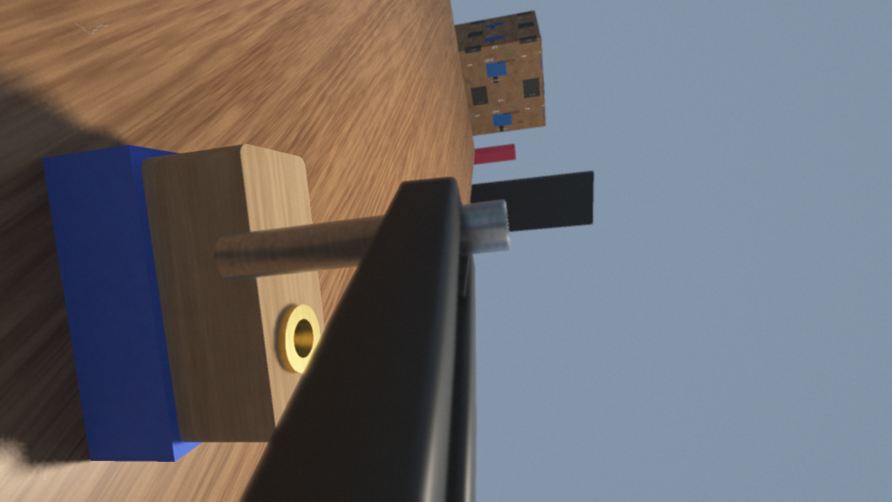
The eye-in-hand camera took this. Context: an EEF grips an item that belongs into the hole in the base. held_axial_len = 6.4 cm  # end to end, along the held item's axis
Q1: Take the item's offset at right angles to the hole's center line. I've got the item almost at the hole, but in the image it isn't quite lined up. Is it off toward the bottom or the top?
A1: top
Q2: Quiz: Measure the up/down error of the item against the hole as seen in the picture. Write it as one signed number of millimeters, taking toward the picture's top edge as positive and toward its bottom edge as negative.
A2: +22.4 mm
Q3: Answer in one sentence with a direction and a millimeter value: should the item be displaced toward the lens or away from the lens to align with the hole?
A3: It should be displaced 35.2 mm away from the lens.
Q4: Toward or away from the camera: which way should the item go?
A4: Away from the camera
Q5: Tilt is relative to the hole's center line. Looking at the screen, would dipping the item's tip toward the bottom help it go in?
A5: No
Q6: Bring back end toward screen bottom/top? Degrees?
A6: Toward screen bottom, 2°
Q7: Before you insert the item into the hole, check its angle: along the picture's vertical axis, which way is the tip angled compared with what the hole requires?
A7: Down
